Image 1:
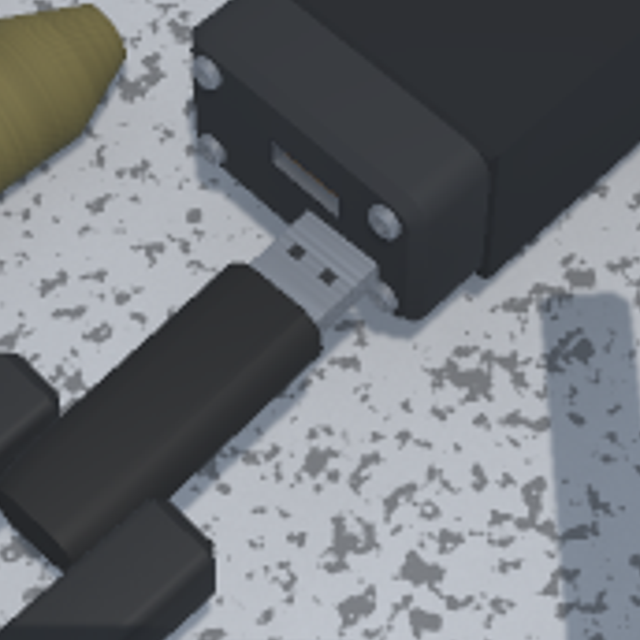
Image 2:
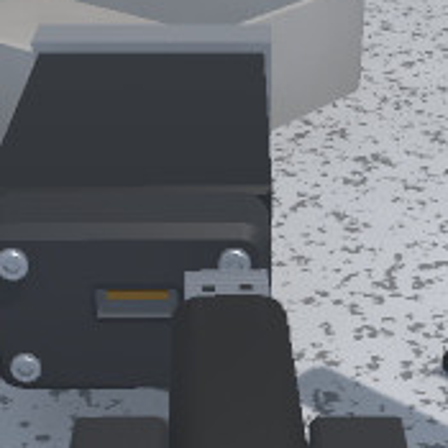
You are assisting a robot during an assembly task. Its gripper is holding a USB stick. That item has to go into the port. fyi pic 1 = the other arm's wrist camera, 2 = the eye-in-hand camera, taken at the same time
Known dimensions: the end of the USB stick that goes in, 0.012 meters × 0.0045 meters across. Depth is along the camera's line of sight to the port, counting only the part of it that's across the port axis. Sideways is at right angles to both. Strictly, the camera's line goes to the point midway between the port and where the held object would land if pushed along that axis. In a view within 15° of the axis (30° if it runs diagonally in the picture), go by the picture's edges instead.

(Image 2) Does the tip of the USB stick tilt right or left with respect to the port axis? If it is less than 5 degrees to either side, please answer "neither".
neither
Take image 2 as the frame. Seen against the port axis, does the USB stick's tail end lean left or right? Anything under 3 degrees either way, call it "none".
none
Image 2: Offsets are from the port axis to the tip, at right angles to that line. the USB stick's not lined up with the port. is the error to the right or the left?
to the right
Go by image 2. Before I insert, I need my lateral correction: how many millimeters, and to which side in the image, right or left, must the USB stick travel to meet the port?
13.0 mm, left
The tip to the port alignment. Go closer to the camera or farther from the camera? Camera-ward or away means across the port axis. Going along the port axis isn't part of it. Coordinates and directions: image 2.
Farther
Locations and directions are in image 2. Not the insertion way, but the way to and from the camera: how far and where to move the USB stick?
8.3 mm farther from the camera
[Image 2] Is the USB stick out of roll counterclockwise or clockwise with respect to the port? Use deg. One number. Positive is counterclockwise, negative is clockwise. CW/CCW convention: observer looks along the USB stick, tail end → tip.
0
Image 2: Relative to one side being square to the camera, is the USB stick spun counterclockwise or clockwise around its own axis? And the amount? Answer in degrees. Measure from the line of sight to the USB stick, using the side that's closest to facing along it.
Clockwise, 3 degrees
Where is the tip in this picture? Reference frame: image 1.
(343, 245)
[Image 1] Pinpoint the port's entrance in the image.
(305, 179)
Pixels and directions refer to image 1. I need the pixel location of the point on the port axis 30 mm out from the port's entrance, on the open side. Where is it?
(137, 319)
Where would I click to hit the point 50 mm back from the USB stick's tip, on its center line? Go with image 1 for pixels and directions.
(53, 513)
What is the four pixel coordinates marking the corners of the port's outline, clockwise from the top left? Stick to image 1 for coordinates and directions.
(272, 141), (338, 197), (338, 218), (273, 162)
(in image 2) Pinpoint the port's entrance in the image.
(137, 303)
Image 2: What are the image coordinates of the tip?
(226, 283)
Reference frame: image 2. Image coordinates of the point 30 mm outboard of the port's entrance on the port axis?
(122, 411)
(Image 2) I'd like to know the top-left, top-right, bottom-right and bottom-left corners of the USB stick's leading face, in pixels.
(184, 270), (267, 268), (266, 296), (185, 298)
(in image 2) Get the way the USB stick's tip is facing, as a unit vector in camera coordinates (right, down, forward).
[-0.05, -0.61, 0.79]
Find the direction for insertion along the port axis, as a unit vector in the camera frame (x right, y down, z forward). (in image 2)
[-0.01, -0.61, 0.79]
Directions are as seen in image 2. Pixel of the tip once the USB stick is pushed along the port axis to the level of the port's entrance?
(226, 262)
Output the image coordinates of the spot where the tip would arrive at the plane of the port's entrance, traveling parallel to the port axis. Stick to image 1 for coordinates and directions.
(380, 213)
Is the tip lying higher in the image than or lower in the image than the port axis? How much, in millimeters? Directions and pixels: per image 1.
Lower, 9.6 mm
